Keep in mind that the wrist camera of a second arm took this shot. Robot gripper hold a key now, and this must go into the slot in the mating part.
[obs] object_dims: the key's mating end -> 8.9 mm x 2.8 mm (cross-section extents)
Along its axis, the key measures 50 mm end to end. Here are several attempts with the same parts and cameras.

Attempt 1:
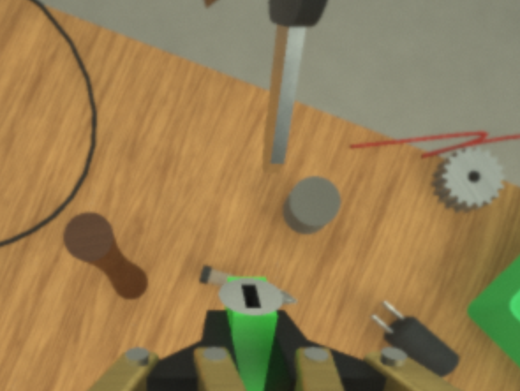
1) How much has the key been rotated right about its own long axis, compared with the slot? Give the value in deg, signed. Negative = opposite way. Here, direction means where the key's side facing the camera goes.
2

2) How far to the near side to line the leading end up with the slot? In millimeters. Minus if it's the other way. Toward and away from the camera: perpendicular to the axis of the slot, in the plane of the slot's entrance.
9.2

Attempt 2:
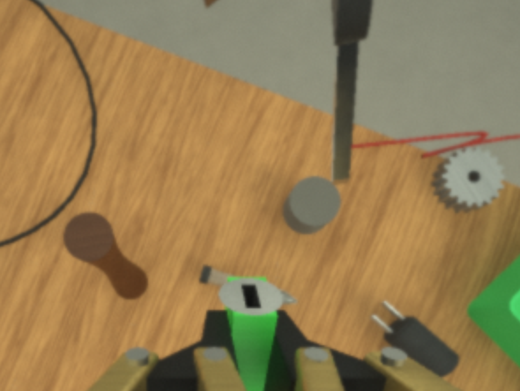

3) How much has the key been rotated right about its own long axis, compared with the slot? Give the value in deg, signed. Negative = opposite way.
-13

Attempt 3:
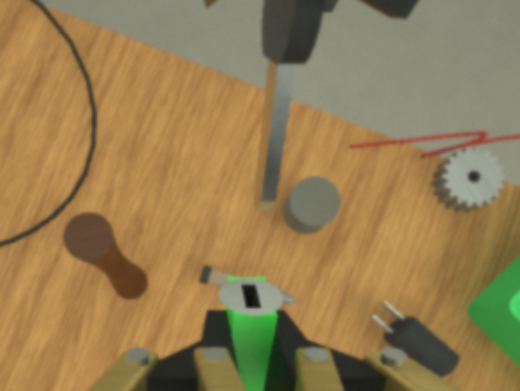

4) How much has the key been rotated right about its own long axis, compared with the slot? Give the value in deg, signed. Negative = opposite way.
0

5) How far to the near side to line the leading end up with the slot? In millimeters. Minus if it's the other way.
0.0

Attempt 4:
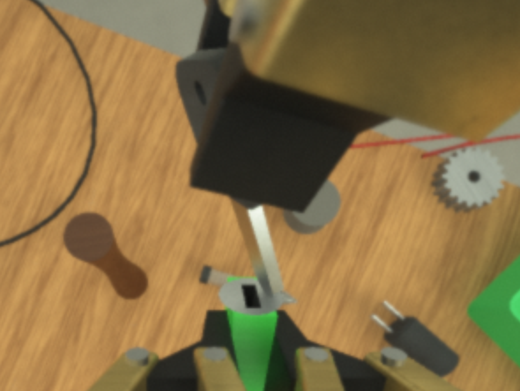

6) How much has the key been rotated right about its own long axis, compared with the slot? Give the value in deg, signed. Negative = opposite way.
19

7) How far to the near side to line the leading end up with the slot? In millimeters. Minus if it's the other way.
1.3
